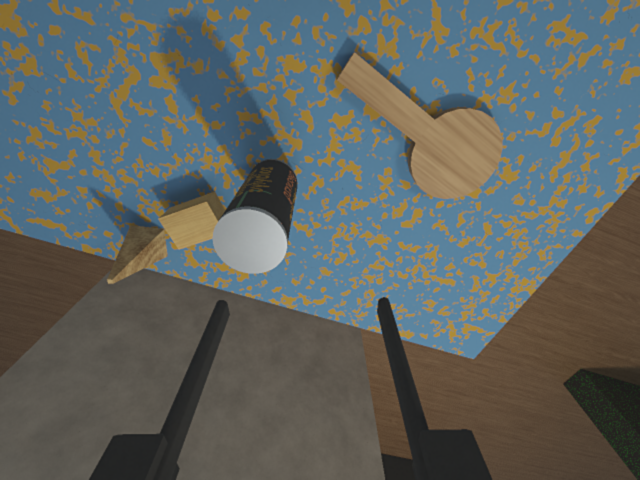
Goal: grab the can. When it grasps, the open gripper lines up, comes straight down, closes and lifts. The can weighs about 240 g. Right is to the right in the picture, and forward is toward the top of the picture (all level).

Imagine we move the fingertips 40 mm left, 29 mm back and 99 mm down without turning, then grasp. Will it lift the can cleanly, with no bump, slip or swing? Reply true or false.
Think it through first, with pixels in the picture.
Open fingertips: [216, 255] and [307, 253]
Their height above the table: 103 mm
Way in: clear.
The fingers overlap it by 31 mm from their tips.
They only catch its edge, so the first finger pushes it aside.
Answer: false
